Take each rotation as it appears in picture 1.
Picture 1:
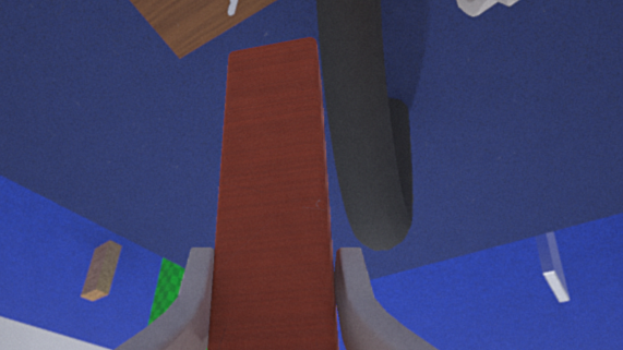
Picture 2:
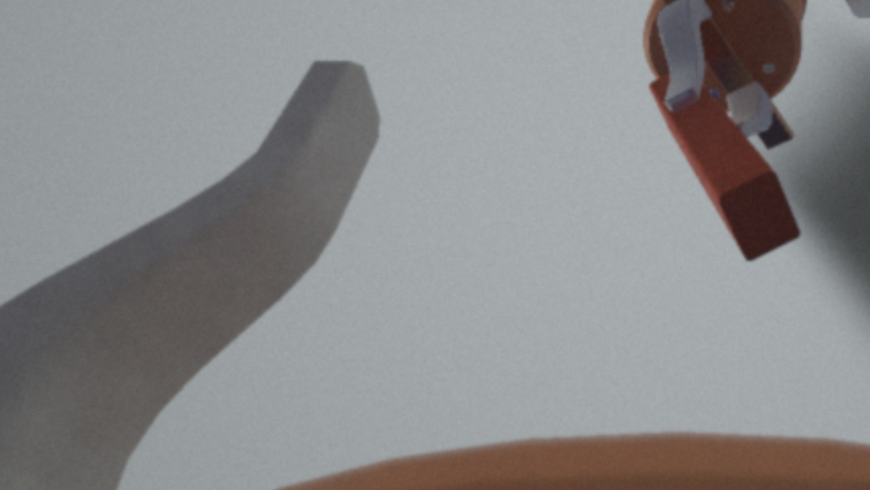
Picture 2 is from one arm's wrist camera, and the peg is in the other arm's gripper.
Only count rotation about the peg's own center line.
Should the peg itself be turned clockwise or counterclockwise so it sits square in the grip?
clockwise
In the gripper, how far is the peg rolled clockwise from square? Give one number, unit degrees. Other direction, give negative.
-11
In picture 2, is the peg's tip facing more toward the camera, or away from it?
toward
